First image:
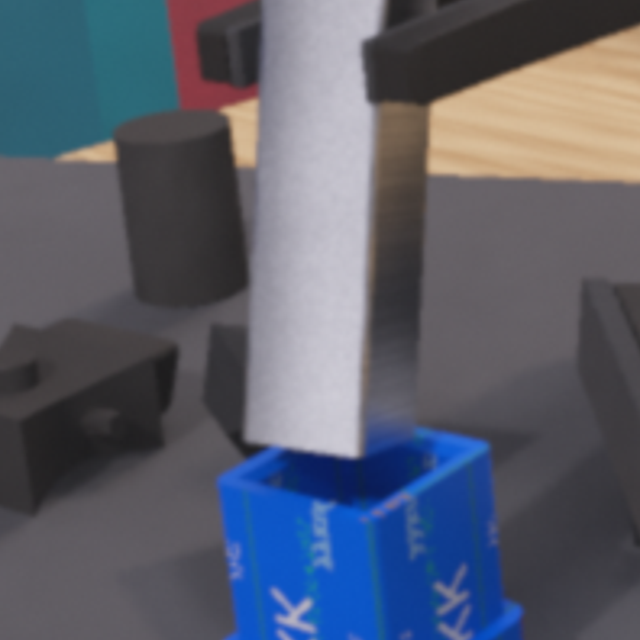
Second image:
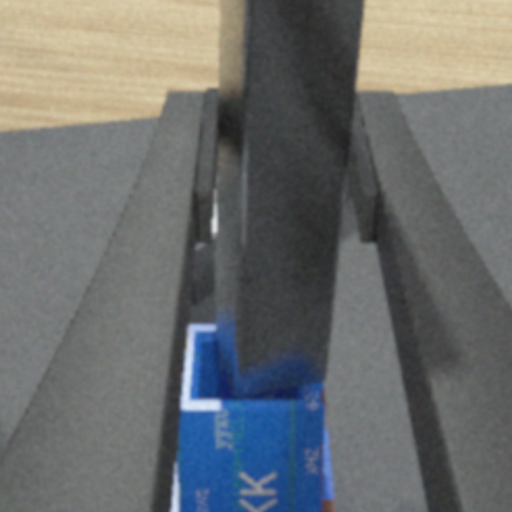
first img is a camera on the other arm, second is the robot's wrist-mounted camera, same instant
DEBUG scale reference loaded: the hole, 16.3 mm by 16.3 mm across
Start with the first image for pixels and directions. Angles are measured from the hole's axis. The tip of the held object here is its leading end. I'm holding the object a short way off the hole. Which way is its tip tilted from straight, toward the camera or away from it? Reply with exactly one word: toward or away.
toward
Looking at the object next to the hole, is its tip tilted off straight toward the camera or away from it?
Its tip is tilted off toward the camera.
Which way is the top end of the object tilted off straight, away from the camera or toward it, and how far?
Away from the camera, 12.8 degrees
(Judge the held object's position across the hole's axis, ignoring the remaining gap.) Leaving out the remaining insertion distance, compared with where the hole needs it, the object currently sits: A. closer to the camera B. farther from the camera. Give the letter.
B
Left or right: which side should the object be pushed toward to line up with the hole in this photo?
right
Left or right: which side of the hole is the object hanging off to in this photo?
left
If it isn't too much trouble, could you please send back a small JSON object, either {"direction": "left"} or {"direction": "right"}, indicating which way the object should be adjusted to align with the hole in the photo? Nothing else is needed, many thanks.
{"direction": "right"}
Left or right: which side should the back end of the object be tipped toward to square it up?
Left
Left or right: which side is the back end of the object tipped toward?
Right
